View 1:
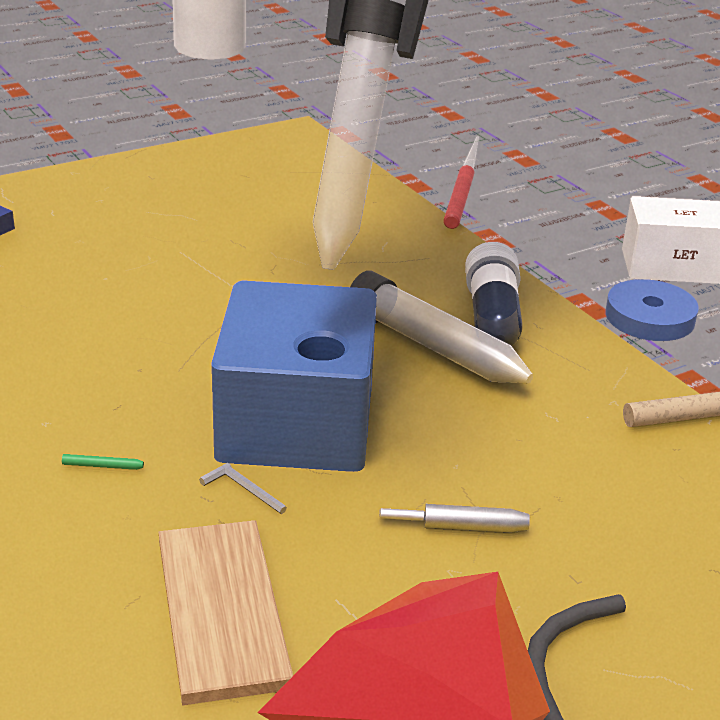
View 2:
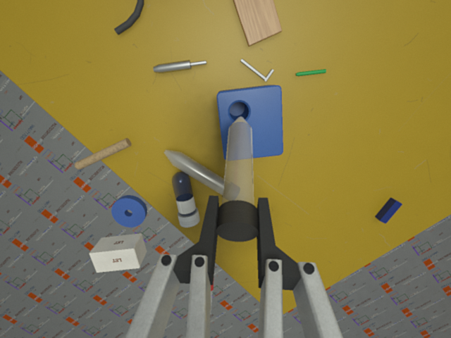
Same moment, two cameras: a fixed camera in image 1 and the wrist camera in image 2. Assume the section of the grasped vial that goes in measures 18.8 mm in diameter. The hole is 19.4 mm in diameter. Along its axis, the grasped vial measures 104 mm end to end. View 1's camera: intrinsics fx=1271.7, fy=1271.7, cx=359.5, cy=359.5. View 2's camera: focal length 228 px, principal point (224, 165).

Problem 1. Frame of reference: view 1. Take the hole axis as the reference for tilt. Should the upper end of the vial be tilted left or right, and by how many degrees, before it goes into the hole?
Left, 9 degrees
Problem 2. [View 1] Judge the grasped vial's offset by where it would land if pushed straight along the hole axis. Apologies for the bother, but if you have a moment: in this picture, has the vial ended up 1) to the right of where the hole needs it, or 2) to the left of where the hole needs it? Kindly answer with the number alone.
1
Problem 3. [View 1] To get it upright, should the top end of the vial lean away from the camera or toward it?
toward
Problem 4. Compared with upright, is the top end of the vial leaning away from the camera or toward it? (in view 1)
away
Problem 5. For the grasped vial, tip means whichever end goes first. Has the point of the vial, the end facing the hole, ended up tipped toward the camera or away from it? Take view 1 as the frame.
Toward the camera
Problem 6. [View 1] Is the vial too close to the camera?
No.
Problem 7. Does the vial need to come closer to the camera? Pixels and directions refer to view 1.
Yes.
